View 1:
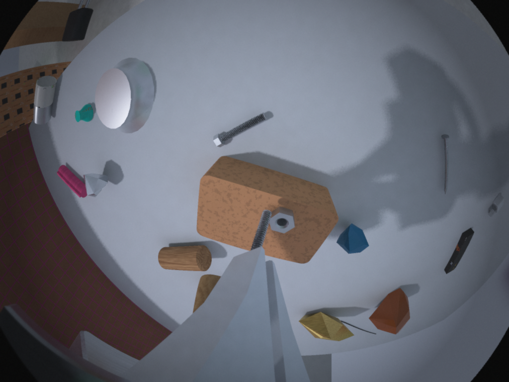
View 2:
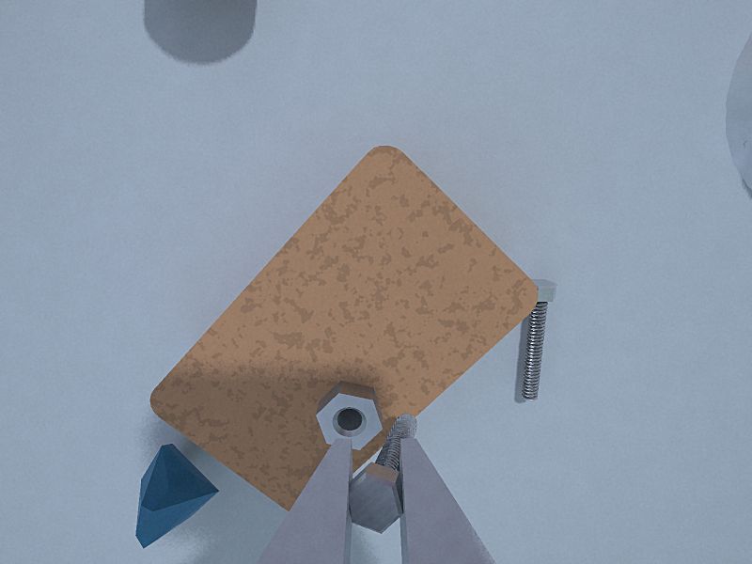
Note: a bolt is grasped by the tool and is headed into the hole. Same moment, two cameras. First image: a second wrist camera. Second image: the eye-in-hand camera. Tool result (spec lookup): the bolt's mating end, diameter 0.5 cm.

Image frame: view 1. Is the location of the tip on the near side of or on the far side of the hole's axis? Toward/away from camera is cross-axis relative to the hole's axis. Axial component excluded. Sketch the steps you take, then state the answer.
View 1: tip at (267, 212), hole at (281, 223)
View 2: tip at (406, 423), hole at (349, 422)
Let g be the gap along the axis, d the offset away from view 1's camera, and s the offset to the right in view 1
s ≈ -8.4 mm
In view 1 it looks -5.5 mm out along the axis: 0.65 g + 0.76 d + 0.05 s = -5.5
In view 2 it looks -0.8 mm out along the axis: 0.55 g - 0.33 d + 0.77 s = -0.8
Solving: g = 4.2 mm, d = -10.2 mm
Answer: near side
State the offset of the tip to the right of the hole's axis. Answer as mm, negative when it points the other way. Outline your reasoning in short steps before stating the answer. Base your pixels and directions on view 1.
Tip at (267, 212), hole at (281, 223)
Gap along the axis ≈ 4.1 mm
Pushed straight in, it lands at (268, 207)
Its miss has a component of 15.1 px left
Scale that way ≈ 1.8 px/mm
Offset = 15.1 / 1.8 = 8.4 mm
Answer: -8.4
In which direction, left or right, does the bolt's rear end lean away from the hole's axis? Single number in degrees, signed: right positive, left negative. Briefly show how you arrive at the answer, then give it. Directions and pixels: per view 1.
Tip at (267, 212)
20 mm back along its center line: (256, 246)
If it were straight, that would be at (263, 240)
The difference has a component of 6.3 px left
At about 2.23 px/mm, that's 6.3 / 2.23 = 2.8 mm
Its rear end leans asin(2.8 / 20) = 8° that way, so its tip points right
Answer: -8
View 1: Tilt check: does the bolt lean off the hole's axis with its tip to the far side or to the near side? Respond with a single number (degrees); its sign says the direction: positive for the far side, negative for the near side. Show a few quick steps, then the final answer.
If it were straight, the bolt would be seen about 38° from end-on
It's seen about 56° from end-on
Its rear end leans 56 - 38 = 18° to the far side, so its tip points to the near side
Answer: -18
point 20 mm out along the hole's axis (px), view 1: (280, 249)
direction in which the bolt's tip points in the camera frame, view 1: [0.28, -0.73, 0.63]
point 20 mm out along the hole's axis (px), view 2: (343, 482)
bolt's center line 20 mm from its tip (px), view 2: (392, 457)
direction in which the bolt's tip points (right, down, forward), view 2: [0.20, -0.01, 0.98]
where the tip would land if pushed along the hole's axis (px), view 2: (405, 413)
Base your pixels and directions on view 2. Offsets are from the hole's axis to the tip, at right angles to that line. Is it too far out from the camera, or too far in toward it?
Too far in toward the camera, 2.3 mm.
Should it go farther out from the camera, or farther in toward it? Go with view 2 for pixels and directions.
Farther out from the camera, 2.3 mm.
